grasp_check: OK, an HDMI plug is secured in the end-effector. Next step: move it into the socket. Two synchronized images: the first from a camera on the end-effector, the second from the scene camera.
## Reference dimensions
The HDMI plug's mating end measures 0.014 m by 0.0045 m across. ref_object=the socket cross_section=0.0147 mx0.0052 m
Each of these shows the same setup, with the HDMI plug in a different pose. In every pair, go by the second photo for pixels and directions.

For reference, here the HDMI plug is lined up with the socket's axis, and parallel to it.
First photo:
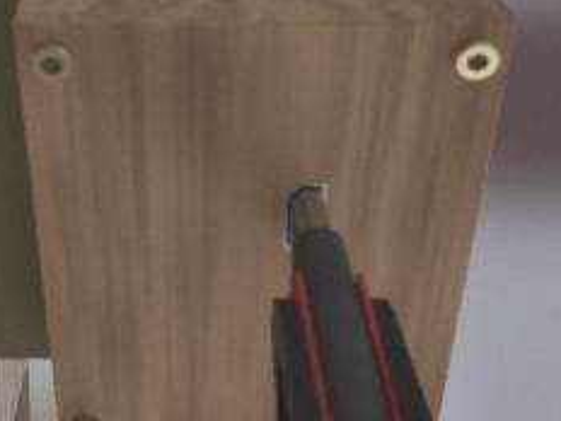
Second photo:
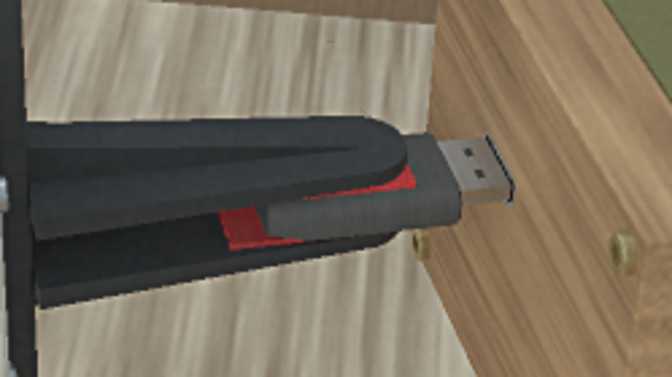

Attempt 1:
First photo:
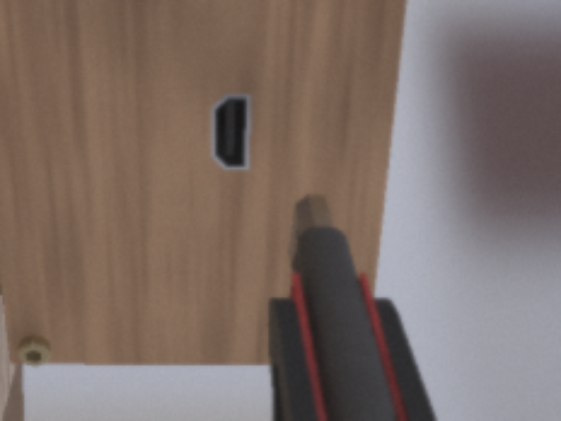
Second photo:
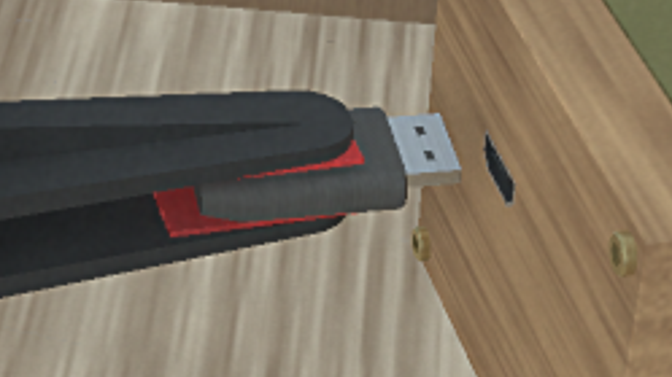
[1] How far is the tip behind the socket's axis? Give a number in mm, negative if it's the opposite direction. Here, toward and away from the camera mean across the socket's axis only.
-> -13
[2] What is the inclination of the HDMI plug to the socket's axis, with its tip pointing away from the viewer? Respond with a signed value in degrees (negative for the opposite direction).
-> -3
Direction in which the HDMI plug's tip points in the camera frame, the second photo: [0.95, -0.10, 0.29]
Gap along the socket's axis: 12 mm

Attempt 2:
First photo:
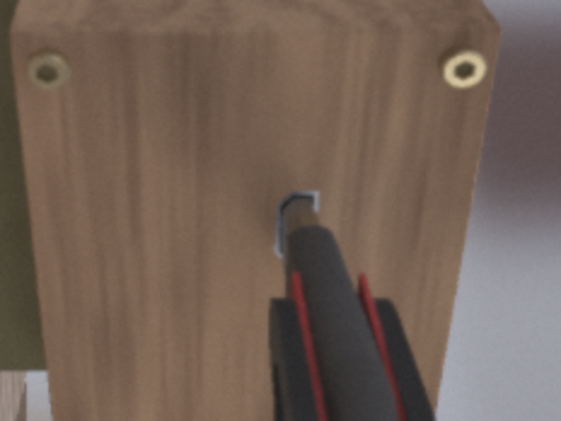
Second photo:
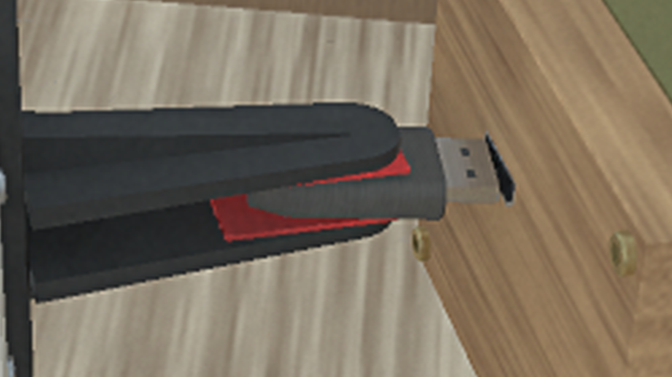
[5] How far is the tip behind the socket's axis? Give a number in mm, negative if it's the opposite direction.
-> 0
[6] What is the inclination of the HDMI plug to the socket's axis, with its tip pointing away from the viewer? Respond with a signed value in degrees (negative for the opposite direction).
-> -5
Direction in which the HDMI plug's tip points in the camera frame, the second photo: [0.97, 0.01, 0.26]
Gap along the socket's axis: 1 mm

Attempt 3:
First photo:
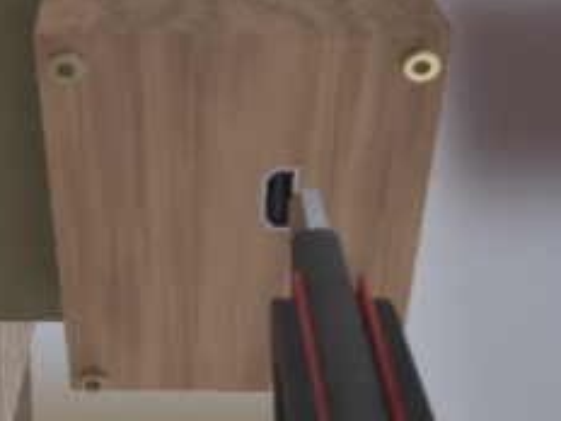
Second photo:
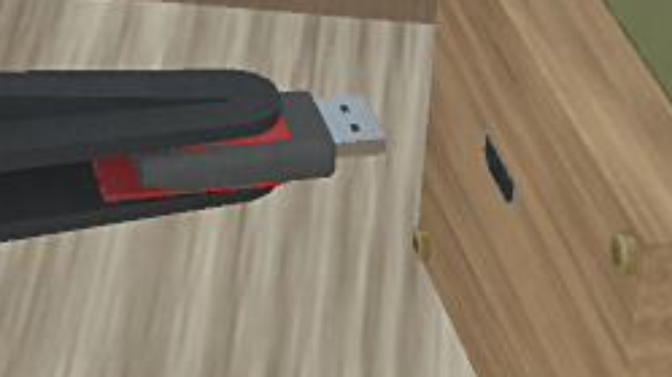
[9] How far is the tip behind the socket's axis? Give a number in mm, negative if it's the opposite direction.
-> +12
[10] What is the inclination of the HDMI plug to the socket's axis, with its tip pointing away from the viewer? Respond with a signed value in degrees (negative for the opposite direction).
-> +1
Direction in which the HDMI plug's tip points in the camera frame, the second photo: [0.93, -0.12, 0.35]
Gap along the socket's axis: 17 mm

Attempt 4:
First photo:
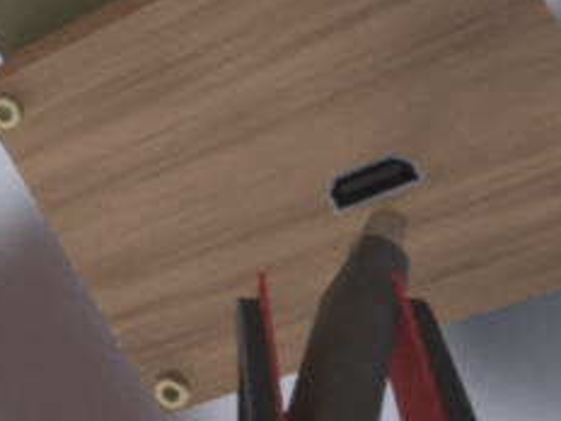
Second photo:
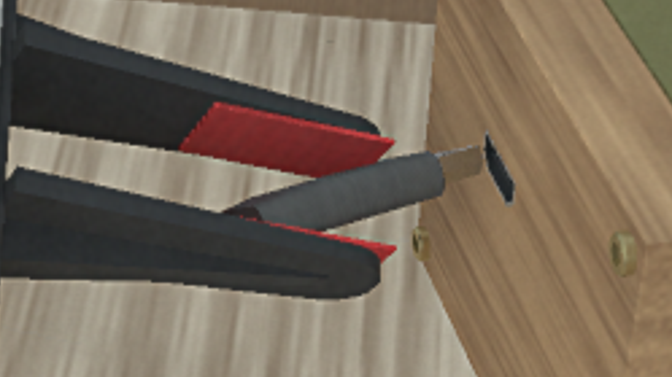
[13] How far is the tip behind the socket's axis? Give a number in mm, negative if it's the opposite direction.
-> -4
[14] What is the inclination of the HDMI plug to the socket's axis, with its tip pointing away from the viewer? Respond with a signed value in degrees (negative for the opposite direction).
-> +14
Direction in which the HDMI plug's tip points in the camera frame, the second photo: [0.80, -0.28, 0.53]
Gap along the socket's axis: 7 mm
